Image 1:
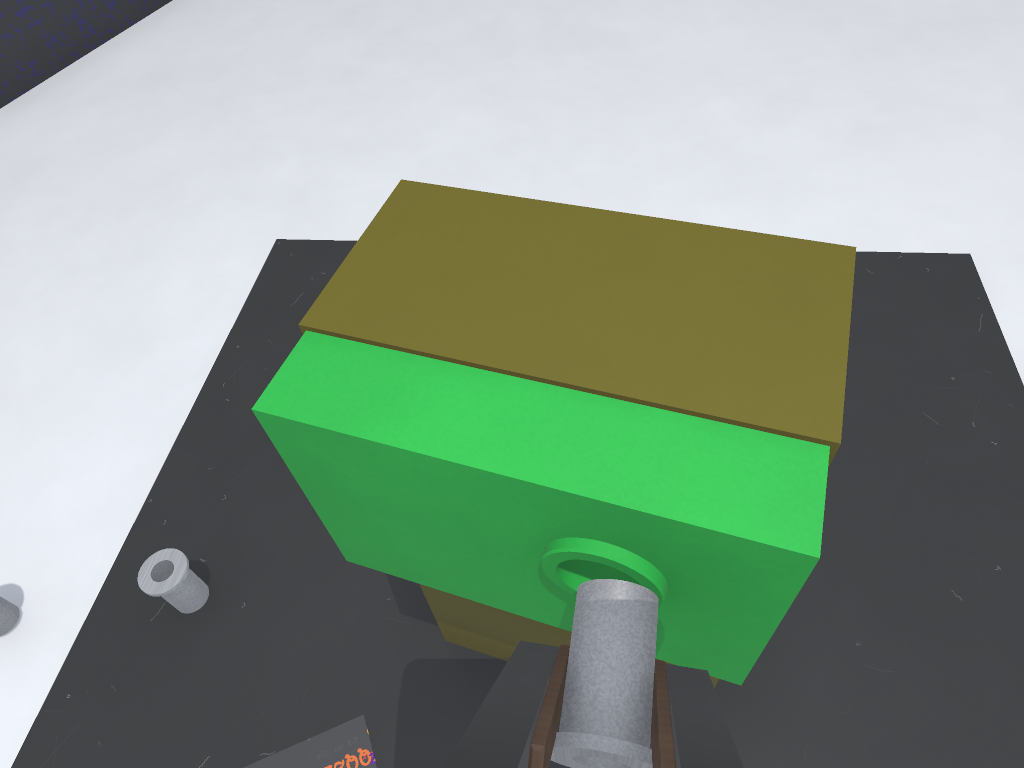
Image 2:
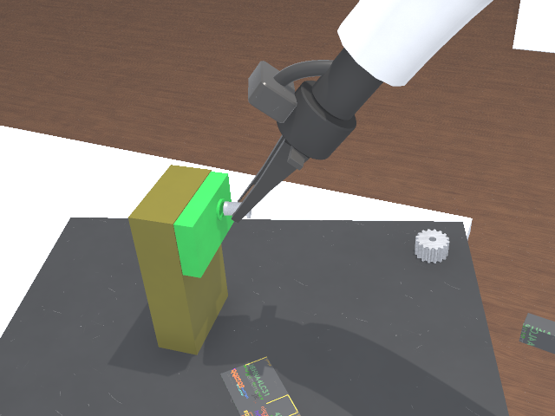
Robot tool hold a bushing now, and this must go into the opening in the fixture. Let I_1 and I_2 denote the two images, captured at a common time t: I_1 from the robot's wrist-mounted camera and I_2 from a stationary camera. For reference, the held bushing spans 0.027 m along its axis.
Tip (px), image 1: (617, 595)
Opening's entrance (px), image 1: (600, 583)
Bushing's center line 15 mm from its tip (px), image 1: (609, 684)
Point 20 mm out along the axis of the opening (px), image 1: (568, 696)
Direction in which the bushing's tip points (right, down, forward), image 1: [0.18, -0.79, 0.59]
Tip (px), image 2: (224, 208)
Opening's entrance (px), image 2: (222, 209)
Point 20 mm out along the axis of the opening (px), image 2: (240, 212)
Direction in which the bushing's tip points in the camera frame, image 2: [-0.99, -0.05, 0.14]
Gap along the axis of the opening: 1.2 mm
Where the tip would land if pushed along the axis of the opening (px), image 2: (223, 208)
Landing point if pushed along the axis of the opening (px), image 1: (619, 589)
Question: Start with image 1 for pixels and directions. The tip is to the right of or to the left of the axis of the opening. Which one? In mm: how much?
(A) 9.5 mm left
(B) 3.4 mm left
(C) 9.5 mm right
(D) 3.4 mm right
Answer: D
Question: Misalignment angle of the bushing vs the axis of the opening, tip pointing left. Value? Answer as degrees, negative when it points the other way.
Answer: 9
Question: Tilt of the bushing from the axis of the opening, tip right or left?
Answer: Left
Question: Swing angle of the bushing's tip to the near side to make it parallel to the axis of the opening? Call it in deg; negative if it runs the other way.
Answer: 0
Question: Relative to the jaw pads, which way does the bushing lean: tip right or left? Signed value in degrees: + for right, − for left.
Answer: 0
